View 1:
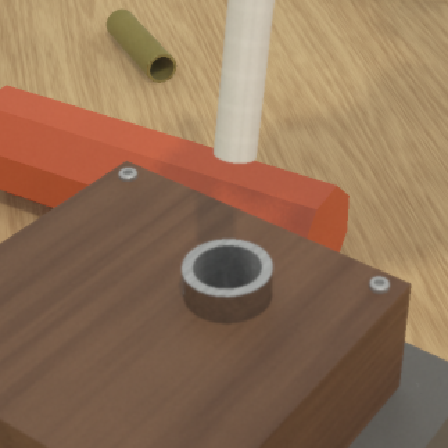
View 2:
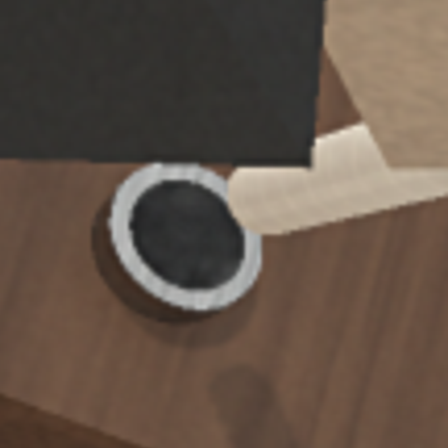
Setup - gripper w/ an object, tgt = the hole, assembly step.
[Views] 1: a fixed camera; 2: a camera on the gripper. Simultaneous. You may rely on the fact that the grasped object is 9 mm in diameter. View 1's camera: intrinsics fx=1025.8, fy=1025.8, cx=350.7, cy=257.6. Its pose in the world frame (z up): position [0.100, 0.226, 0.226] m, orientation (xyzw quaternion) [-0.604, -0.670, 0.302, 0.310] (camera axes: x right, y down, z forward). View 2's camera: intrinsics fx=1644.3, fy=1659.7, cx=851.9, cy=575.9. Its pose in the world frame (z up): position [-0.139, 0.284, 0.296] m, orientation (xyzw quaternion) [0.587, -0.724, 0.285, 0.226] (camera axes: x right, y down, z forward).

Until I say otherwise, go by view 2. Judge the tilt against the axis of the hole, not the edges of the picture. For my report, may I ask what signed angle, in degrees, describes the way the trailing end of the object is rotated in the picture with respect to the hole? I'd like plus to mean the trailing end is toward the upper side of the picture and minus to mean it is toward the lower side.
-13.1°

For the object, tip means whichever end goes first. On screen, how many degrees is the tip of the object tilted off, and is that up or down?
13.1°, up

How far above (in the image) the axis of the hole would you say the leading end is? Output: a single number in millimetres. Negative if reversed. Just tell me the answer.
-4

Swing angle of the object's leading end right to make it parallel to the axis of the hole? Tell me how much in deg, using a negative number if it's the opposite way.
-1.2
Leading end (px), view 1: (234, 154)
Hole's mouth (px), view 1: (227, 266)
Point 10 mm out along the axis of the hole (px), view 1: (226, 231)
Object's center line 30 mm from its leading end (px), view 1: (250, 12)
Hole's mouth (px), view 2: (188, 235)
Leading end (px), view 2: (264, 197)
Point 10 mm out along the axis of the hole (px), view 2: (216, 212)
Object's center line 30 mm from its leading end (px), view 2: (362, 170)
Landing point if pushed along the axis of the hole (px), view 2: (182, 262)
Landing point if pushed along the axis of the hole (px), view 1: (237, 257)

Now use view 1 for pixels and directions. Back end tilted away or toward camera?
away
